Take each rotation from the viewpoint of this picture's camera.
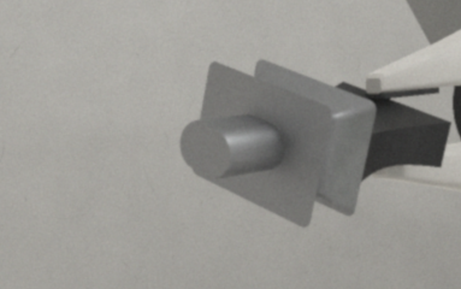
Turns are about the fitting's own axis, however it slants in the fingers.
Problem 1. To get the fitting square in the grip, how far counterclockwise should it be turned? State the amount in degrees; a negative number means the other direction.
19
